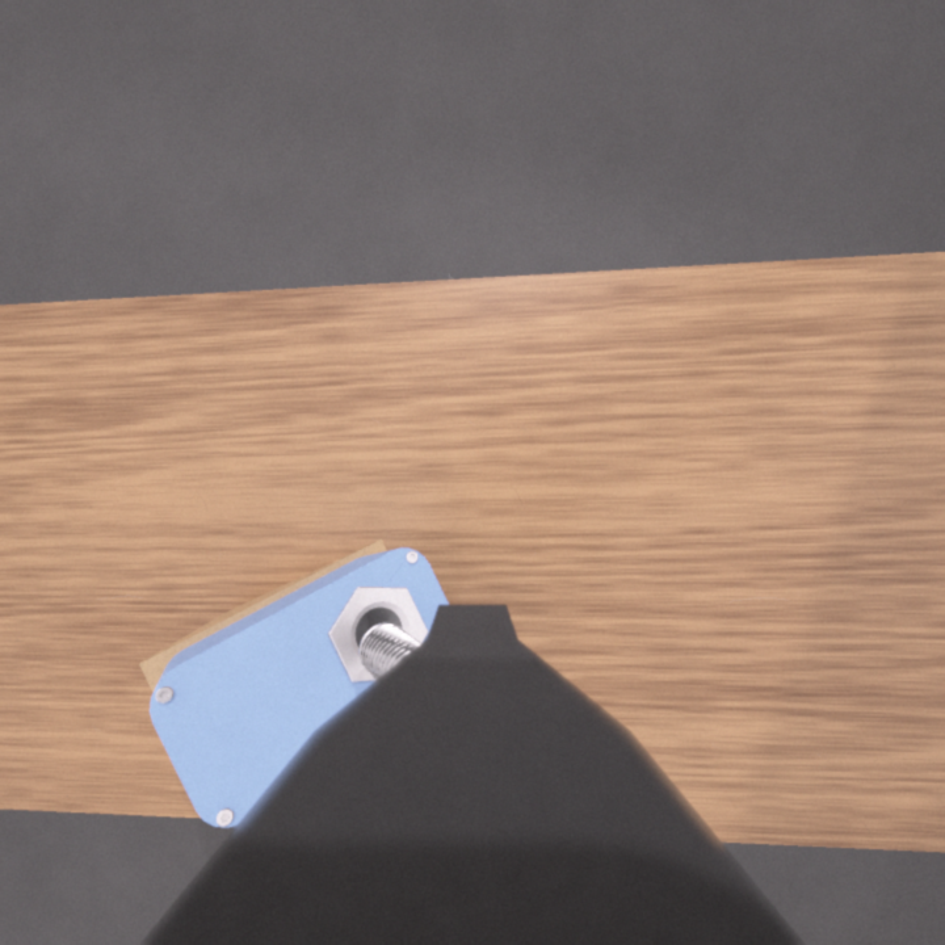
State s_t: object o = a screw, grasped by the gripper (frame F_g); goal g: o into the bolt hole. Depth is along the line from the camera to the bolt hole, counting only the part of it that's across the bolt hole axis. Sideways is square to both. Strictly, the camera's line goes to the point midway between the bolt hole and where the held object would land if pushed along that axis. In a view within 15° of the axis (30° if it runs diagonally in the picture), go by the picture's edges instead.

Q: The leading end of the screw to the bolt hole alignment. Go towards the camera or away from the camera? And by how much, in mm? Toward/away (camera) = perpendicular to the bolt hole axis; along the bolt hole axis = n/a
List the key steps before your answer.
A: Leading end at (382, 646), bolt hole at (381, 632)
Gap along the axis ≈ 14.5 mm
Pushed straight in, it lands at (369, 642)
Its miss has a component of 8.4 px towards the camera
Scale that way ≈ 2.78 px/mm
Offset = 8.4 / 2.78 = 3.0 mm
Answer: Away, 3.0 mm
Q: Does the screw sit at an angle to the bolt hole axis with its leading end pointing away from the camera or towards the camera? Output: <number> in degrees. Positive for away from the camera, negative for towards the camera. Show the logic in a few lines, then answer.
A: Leading end at (382, 646)
10 mm back along its center line: (393, 656)
If it were straight, that would be at (392, 650)
The difference has a component of 3.2 px away from the camera
At about 3.14 px/mm, that's 3.2 / 3.14 = 1.0 mm
Its back end leans asin(1.0 / 10) = 6° that way, so its leading end points towards the camera
Answer: -6
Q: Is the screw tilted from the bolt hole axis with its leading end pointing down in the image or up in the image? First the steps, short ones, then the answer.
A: Leading end at (382, 646)
10 mm back along its center line: (393, 656)
If it were straight, that would be at (392, 650)
The difference has a component of 6.4 px down in the image
At about 3.58 px/mm, that's 6.4 / 3.58 = 1.8 mm
Its back end leans asin(1.8 / 10) = 10° that way, so its leading end points up in the image
Answer: Up
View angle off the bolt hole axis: 18°
